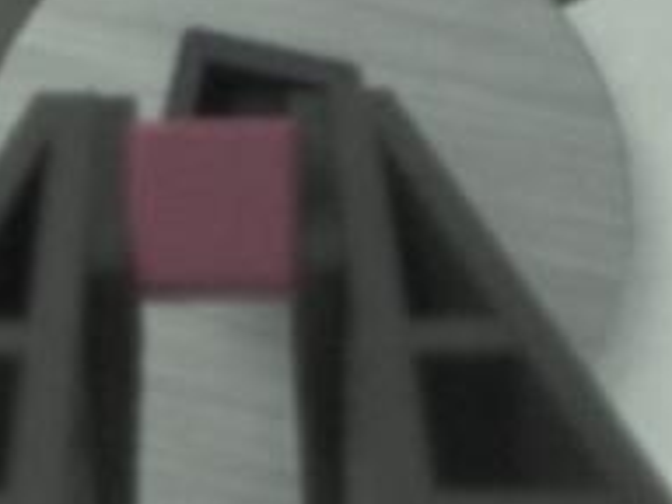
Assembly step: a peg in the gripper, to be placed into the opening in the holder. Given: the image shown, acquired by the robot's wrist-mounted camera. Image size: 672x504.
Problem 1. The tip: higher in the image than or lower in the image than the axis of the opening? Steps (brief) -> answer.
Tip at (215, 236), opening at (251, 134)
Gap along the axis ≈ 8.4 mm
Pushed straight in, it lands at (233, 247)
Its miss has a component of 111.9 px down in the image
Scale that way ≈ 16.95 px/mm
Offset = 111.9 / 16.95 = 6.6 mm
Answer: lower
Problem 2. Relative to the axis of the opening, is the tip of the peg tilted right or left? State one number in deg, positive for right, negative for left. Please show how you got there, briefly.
Tip at (215, 236)
20 mm back along its center line: (214, 216)
If it were straight, that would be at (161, 204)
The difference has a component of 52.7 px right
At about 20.9 px/mm, that's 52.7 / 20.9 = 2.5 mm
Its top leans asin(2.5 / 20) = 7° that way, so its tip points left
Answer: -7
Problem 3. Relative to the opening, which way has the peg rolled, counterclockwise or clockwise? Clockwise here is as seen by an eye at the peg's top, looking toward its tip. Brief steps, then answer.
Across its tip, its midline runs from (157, 236) to (273, 236)
Matched to the opening, that would run from (158, 221) to (272, 251)
So it's rolled about 15° counterclockwise
Answer: counterclockwise
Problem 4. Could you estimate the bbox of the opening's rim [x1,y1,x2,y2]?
[174, 57, 329, 214]
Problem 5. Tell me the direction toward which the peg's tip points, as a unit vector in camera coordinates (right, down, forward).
[0.05, 0.26, 0.96]
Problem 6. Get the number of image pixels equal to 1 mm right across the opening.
16.5
